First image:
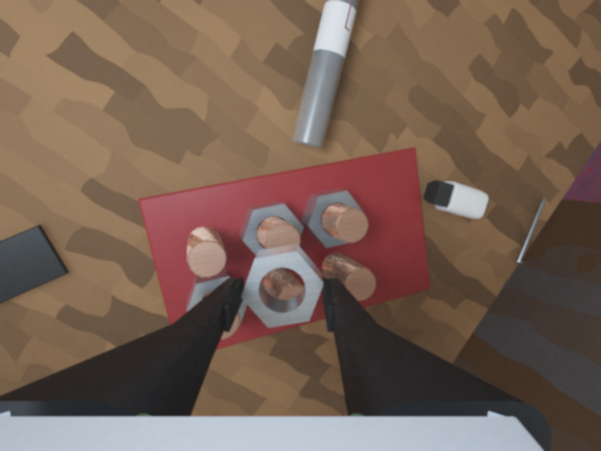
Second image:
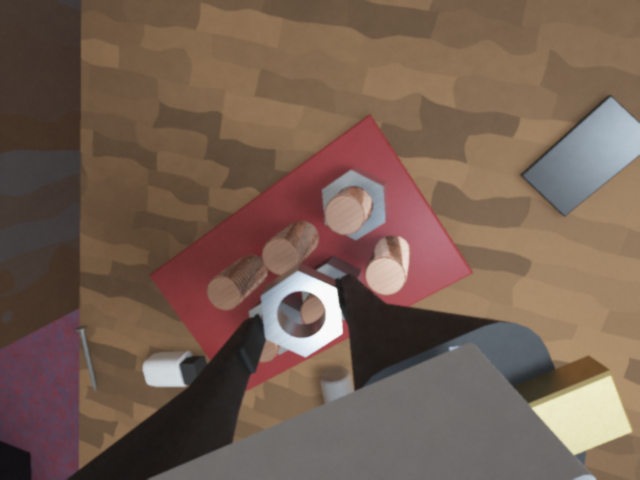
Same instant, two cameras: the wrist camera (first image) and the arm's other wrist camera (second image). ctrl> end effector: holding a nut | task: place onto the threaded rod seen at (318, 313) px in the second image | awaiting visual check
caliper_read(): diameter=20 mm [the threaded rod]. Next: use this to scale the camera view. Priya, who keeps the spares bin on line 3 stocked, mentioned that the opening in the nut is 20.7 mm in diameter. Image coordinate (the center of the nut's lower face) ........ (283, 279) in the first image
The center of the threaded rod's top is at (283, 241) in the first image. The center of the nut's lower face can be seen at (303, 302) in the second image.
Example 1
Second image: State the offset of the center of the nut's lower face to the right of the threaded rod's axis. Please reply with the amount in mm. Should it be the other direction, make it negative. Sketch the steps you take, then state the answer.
Leading end at (303, 302), threaded rod at (318, 313)
Gap along the axis ≈ 20.0 mm
Pushed straight on, it lands at (314, 286)
Its miss has a component of 3.8 px left
Scale that way ≈ 1.94 px/mm
Offset = 3.8 / 1.94 = 2.0 mm
Final answer: -2.0
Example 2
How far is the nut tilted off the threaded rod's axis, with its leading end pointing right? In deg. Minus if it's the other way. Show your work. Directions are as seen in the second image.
Leading end at (303, 302)
10 mm back along its center line: (302, 309)
If it were straight, that would be at (296, 311)
The difference has a component of 5.5 px right
At about 2.24 px/mm, that's 5.5 / 2.24 = 2.5 mm
Its back end leans asin(2.5 / 10) = 14° that way, so its leading end points left
Final answer: -14
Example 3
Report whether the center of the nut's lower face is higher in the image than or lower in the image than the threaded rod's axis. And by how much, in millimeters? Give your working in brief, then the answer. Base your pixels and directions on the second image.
Leading end at (303, 302), threaded rod at (318, 313)
Gap along the axis ≈ 20.0 mm
Pushed straight on, it lands at (314, 286)
Its miss has a component of 26.9 px toward the top of the picture
Scale that way ≈ 1.86 px/mm
Offset = 26.9 / 1.86 = 14.5 mm
Final answer: higher, 14.5 mm
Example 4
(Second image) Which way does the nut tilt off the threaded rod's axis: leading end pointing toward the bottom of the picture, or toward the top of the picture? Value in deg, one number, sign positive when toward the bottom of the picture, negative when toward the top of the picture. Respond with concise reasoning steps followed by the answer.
Leading end at (303, 302)
10 mm back along its center line: (302, 309)
If it were straight, that would be at (296, 311)
The difference has a component of 2.3 px toward the top of the picture
At about 2.15 px/mm, that's 2.3 / 2.15 = 1.1 mm
Its back end leans asin(1.1 / 10) = 6° that way, so its leading end points toward the bottom of the picture
Final answer: 6
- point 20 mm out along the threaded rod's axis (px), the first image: (292, 250)
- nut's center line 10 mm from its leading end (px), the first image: (283, 285)
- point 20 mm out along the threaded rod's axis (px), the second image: (307, 332)
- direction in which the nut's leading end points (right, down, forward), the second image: [0.00, -0.16, 0.99]
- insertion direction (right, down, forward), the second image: [0.25, -0.25, 0.94]
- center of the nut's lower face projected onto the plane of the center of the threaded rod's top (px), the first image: (275, 268)
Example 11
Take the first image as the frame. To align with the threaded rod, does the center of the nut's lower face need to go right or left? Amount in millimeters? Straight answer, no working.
right, 4.5 mm
